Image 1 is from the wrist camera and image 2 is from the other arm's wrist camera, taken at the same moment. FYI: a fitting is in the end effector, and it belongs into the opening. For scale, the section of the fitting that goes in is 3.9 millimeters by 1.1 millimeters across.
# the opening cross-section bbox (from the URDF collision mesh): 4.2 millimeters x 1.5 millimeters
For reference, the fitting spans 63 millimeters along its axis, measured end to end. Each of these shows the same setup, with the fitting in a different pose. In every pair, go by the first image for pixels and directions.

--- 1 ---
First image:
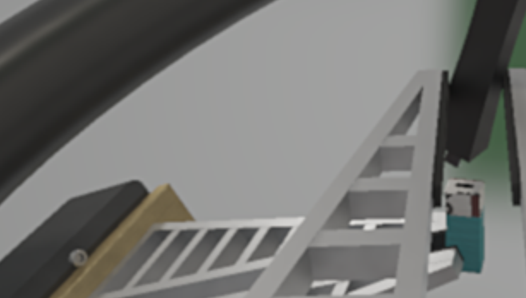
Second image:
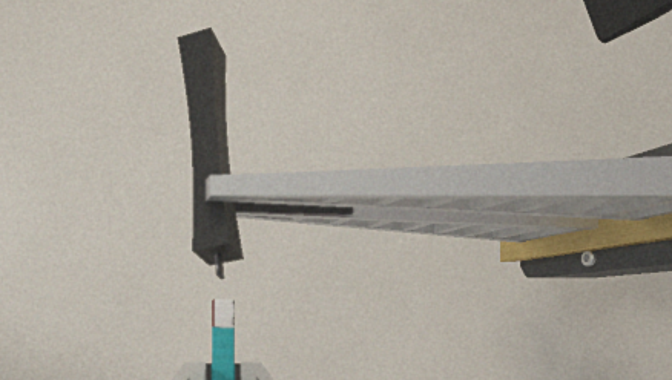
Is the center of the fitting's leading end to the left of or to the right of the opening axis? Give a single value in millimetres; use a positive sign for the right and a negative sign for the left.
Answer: -3

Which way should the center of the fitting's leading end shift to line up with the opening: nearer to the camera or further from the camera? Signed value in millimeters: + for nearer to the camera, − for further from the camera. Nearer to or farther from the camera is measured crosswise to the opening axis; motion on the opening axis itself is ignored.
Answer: 1

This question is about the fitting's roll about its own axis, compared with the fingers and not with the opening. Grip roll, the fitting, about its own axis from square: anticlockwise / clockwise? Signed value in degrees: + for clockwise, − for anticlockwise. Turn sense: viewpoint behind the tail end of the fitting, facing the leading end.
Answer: 29.9

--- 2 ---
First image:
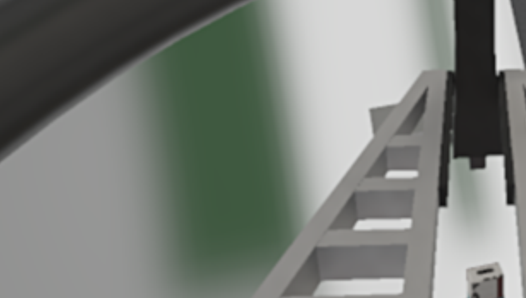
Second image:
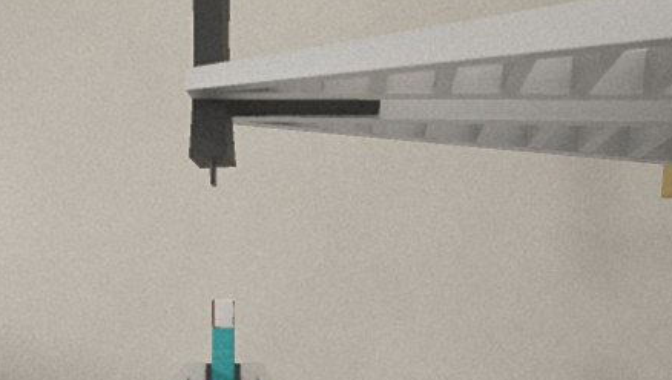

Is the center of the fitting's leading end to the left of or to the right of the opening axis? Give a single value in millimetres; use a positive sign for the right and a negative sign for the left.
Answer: -1

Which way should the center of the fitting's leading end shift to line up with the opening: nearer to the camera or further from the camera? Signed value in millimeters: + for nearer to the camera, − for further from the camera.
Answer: 2

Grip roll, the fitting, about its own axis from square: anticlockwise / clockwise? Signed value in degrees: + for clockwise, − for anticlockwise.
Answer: -3.0

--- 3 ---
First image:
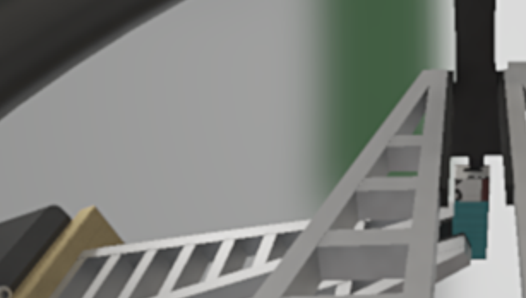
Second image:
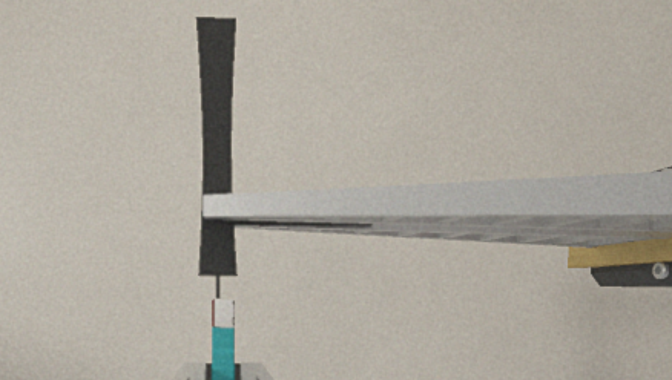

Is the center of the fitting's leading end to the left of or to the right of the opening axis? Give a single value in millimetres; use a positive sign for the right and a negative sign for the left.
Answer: 1

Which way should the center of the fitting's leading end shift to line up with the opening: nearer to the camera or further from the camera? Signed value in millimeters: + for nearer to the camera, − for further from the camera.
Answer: 1

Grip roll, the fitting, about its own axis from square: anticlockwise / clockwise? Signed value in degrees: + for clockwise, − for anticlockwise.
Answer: 0.0

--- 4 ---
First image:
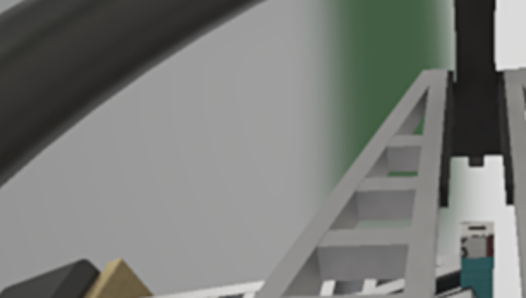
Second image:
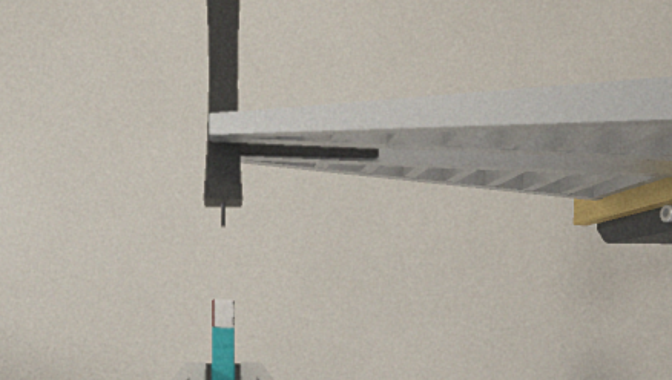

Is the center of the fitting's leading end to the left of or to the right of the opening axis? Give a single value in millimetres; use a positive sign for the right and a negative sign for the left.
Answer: 0

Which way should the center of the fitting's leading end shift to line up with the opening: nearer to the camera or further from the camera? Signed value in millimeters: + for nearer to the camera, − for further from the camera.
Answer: 0

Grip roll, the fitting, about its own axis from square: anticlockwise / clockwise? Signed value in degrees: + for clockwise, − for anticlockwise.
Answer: 0.0
